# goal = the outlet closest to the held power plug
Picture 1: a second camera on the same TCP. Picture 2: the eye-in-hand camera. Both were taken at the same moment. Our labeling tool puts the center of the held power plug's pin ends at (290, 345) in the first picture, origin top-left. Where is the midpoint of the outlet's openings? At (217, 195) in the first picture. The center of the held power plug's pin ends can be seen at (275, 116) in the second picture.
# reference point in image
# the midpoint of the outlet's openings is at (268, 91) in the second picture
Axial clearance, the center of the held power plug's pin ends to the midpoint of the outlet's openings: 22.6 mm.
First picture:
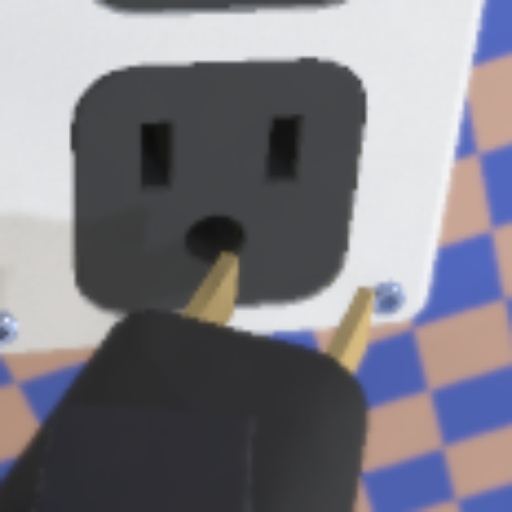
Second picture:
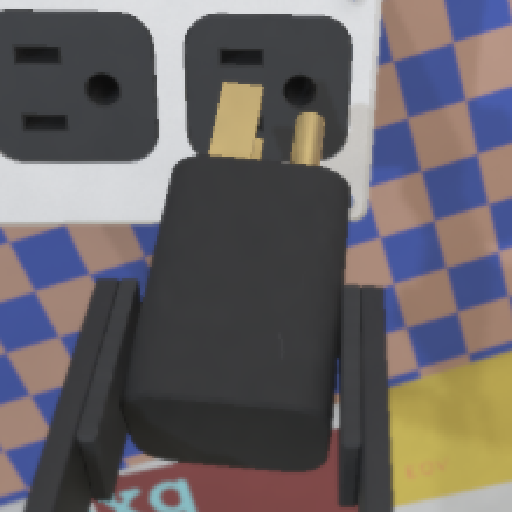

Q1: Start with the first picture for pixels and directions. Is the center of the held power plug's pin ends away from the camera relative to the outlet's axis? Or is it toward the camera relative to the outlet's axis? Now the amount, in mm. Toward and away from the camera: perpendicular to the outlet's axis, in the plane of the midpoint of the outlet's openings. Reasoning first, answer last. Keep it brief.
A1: The first picture: tip at (290, 345), outlet at (217, 195)
The second picture: tip at (275, 116), outlet at (268, 91)
Let g be the gap along the axis, d the offset away from the first picture's camera, and s the offset to the right in the first picture
s ≈ 2.7 mm
In the first picture it looks 14.9 mm out along the axis: 0.64 g + 0.77 d - 0.01 s = 14.9
In the second picture it looks 0.3 mm across the axis (right is positive): 0.99 d - 0.11 s = 0.3
Solving: g = 22.6 mm, d = 0.6 mm
Answer: away, 0.6 mm
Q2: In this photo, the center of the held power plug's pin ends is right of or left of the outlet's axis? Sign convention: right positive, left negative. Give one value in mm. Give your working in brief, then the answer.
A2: Tip at (290, 345), outlet at (217, 195)
Gap along the axis ≈ 22.6 mm
Pushed straight in, it lands at (244, 192)
Its miss has a component of 26.5 px right
Scale that way ≈ 9.91 px/mm
Offset = 26.5 / 9.91 = 2.7 mm
Answer: 2.7
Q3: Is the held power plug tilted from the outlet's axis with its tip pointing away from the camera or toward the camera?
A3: away
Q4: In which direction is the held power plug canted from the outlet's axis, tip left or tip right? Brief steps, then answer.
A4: Tip at (290, 345)
10 mm back along its center line: (258, 404)
If it were straight, that would be at (314, 422)
The difference has a component of 48.1 px left
At about 11.35 px/mm, that's 48.1 / 11.35 = 4.2 mm
Its back end leans asin(4.2 / 10) = 25° that way, so its tip points right
Answer: right
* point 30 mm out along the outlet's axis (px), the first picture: (277, 405)
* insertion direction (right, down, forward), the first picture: [-0.23, -0.74, 0.63]
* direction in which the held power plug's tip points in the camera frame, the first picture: [0.26, -0.58, 0.77]
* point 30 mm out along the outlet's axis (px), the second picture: (278, 147)
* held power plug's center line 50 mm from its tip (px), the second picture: (234, 393)
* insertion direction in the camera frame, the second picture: [-0.12, -0.46, 0.88]
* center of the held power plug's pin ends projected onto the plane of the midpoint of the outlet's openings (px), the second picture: (268, 77)
